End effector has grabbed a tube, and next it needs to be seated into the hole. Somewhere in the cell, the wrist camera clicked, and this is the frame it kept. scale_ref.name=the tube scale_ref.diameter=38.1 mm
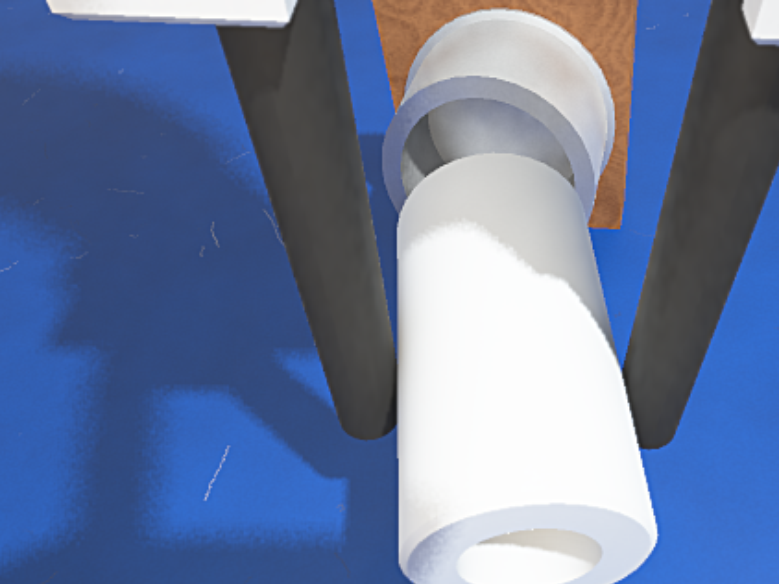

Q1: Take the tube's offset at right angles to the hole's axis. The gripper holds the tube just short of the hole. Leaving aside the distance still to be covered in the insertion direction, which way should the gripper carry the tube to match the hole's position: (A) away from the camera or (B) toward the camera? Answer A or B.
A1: A
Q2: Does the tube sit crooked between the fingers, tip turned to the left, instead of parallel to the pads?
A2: Yes
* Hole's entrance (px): [487, 185]
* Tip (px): [492, 237]
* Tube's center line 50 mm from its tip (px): [516, 443]
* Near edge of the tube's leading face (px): [520, 155]
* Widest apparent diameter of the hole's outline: 181 px
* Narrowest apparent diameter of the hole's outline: 151 px
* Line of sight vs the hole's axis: 36°
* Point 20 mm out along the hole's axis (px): [469, 236]
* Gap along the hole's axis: 34 mm
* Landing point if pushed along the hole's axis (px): [522, 144]
